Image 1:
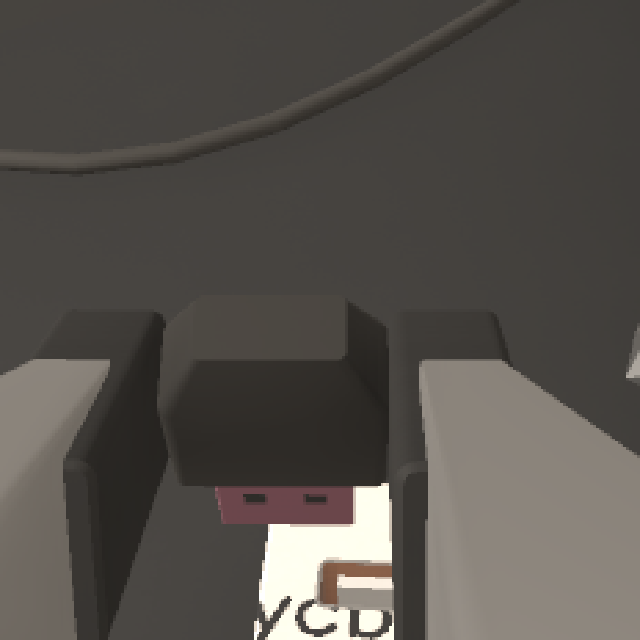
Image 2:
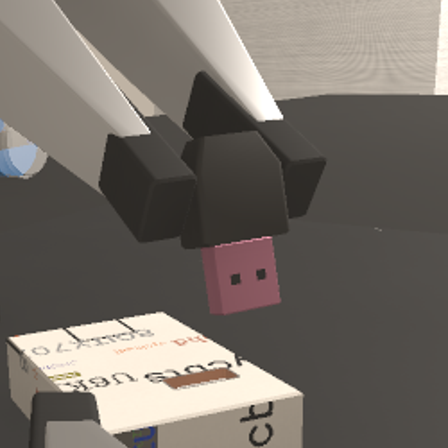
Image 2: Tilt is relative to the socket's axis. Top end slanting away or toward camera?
away
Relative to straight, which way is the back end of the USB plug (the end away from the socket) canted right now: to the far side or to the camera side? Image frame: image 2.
Far side
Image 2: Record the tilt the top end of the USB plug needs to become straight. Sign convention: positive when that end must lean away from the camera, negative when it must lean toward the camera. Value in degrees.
-11°
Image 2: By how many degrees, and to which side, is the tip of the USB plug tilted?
8° to the right
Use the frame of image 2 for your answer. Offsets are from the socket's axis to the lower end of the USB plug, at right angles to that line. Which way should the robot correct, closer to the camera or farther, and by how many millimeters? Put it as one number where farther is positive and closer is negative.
-4.0 mm
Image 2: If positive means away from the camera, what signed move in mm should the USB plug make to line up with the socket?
-4.0 mm
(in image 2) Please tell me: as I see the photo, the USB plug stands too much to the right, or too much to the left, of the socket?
Too much to the right
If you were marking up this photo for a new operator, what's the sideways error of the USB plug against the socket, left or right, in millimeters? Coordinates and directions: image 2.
Right, 7.8 mm
